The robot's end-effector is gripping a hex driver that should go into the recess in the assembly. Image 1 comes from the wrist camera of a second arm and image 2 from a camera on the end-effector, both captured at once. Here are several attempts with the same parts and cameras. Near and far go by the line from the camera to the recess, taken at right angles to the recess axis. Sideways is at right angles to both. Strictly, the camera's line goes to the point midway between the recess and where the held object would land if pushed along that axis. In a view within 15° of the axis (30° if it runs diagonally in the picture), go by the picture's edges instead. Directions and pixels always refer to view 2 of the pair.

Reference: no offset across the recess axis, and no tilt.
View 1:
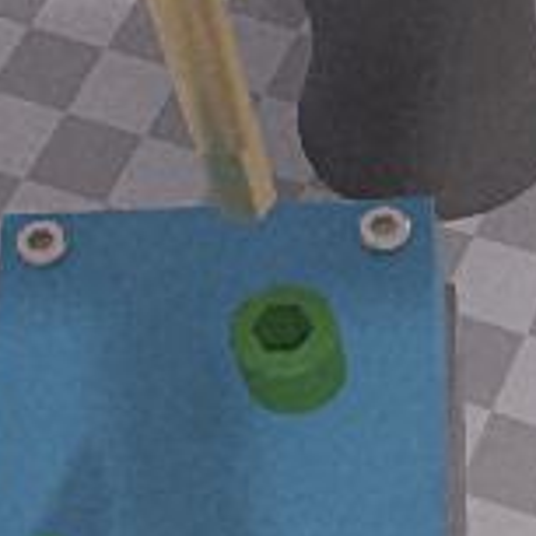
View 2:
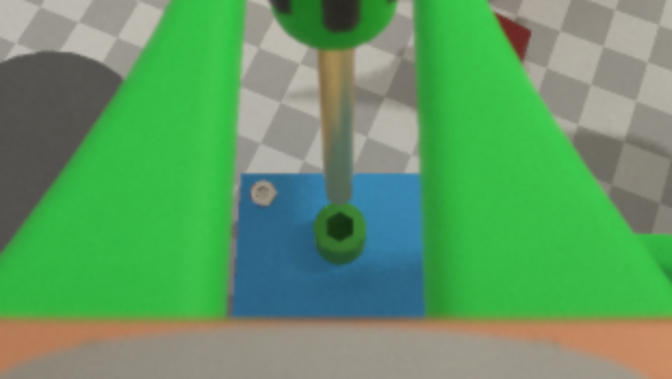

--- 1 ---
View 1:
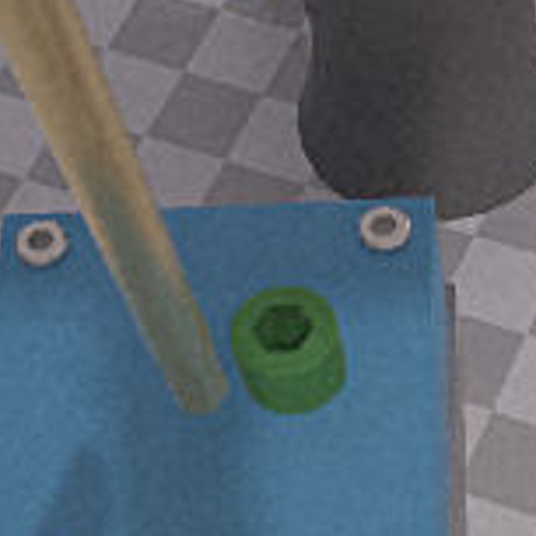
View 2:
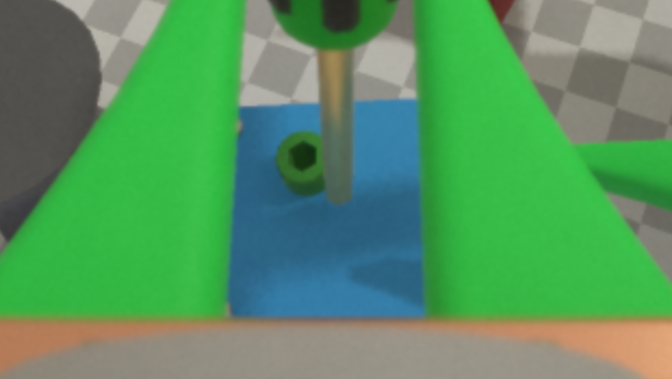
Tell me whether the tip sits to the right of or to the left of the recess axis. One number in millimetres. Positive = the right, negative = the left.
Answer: 4.2

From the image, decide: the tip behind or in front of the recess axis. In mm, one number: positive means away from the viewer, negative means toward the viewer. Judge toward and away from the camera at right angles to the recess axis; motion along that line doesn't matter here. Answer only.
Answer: -10.3

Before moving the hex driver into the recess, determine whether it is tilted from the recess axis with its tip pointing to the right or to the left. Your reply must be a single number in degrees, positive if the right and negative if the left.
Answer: -6
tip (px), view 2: [339, 192]
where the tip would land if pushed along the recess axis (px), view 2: [339, 193]

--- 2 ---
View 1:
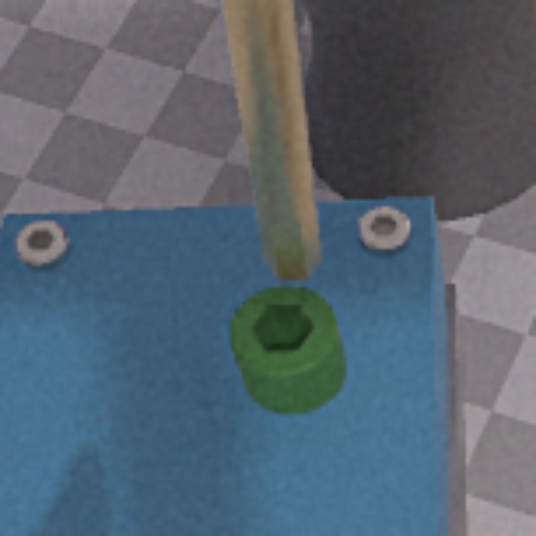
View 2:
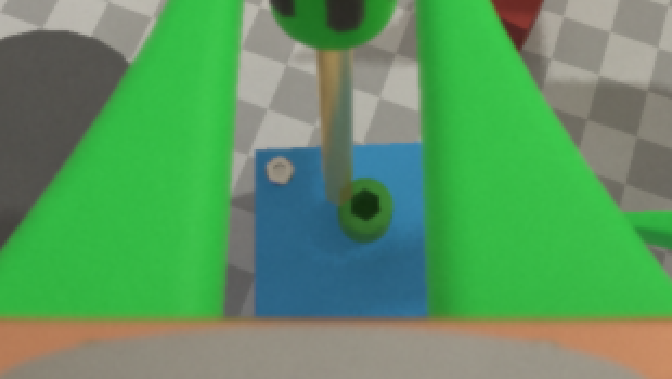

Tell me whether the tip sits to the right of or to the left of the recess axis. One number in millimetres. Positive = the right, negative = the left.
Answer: -5.6

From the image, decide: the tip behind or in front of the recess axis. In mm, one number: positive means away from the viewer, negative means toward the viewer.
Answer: 1.2

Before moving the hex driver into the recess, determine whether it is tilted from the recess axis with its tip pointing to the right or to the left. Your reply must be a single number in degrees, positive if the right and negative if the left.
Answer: 1
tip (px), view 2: [338, 192]
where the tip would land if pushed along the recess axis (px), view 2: [338, 198]

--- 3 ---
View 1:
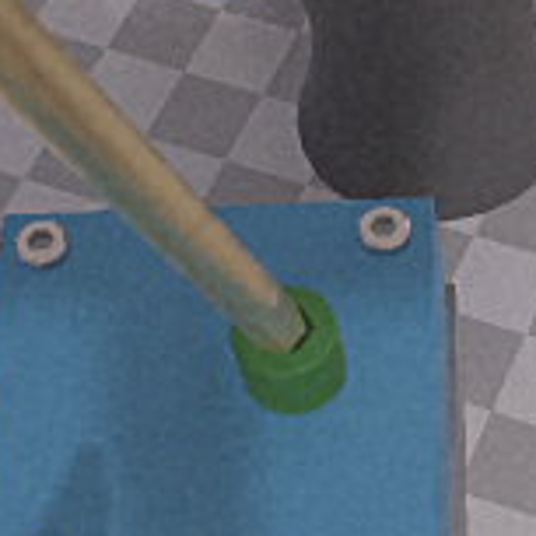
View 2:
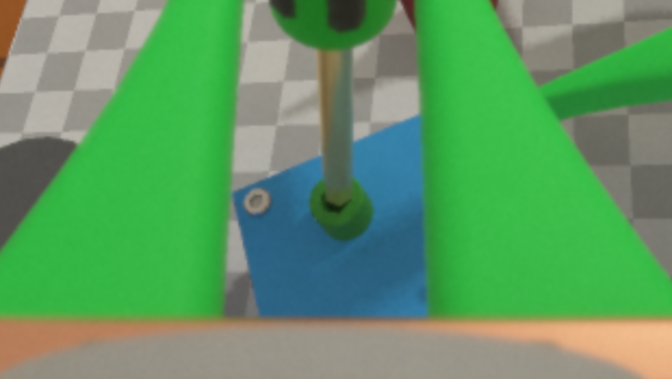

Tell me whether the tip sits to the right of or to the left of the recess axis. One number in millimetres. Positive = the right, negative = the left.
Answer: 1.2

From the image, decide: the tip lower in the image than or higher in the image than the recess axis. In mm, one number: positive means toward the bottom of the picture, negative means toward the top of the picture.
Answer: -0.4

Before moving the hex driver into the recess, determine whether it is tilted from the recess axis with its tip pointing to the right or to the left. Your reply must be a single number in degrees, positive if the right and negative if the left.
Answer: -17
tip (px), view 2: [338, 192]
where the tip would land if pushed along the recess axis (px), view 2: [340, 195]
